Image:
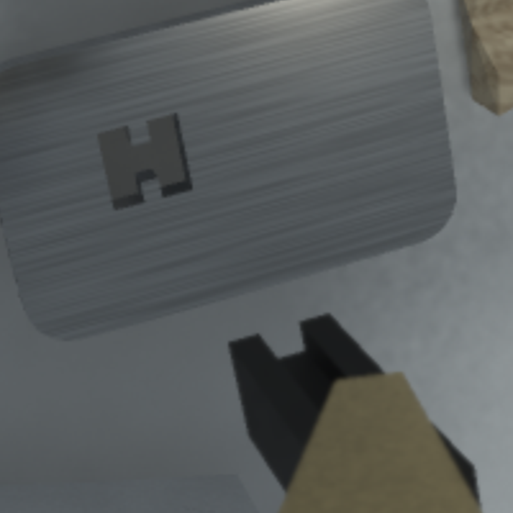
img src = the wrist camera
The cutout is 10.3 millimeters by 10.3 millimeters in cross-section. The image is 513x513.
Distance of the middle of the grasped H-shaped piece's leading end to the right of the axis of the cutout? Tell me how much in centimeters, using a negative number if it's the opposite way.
-0.1
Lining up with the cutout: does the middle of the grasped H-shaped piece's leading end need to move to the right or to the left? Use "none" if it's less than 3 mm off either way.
none
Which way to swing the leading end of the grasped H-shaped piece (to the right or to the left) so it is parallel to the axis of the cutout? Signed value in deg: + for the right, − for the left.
-0.6
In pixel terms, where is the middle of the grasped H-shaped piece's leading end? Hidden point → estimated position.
[288, 375]
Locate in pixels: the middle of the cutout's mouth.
[145, 162]
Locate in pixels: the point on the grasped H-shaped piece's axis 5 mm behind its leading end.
[305, 397]
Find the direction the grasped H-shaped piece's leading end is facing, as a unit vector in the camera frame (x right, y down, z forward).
[-0.29, -0.18, 0.94]
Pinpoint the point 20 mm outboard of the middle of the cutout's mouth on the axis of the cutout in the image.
[182, 213]
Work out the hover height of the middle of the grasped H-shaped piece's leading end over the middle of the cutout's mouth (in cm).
6.3
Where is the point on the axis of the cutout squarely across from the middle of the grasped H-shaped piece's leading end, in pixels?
[299, 371]
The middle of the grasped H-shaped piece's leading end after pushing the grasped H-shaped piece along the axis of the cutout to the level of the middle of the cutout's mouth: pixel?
[137, 164]
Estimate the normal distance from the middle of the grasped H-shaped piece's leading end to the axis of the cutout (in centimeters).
0.1
